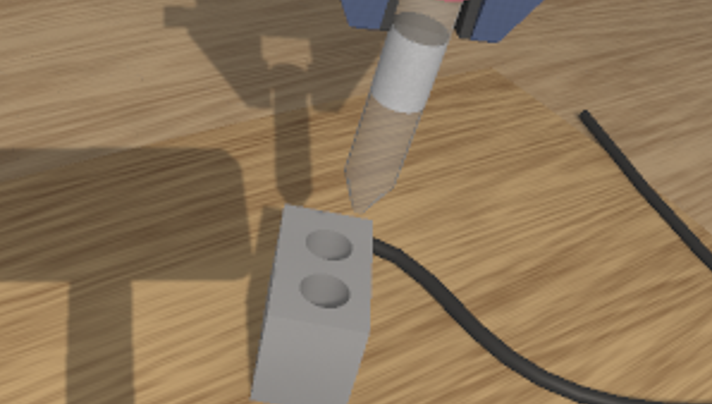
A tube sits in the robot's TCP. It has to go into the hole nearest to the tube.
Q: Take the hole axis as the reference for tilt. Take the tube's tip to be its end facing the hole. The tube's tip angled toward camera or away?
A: away
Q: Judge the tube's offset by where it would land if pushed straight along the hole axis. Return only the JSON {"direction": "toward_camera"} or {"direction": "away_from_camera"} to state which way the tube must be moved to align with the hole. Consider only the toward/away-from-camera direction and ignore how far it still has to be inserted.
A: {"direction": "away_from_camera"}
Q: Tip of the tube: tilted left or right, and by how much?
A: Left by 4°
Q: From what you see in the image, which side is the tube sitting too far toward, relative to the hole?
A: The right
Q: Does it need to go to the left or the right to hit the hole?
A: left
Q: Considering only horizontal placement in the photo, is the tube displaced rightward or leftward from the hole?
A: It's displaced rightward.
